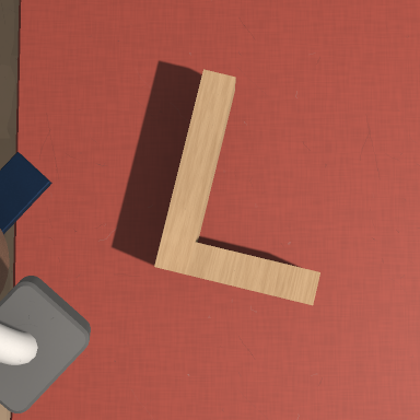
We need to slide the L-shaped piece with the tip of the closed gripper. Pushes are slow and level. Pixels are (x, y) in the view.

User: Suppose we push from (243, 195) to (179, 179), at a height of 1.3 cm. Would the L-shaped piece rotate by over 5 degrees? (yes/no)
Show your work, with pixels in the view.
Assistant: In the view, it goes mostly left.
The center of mass is at (217, 212).
The push's line passes above the center of mass.
Pushing left, above the center of mass, turns it counterclockwise.
Answer: yes
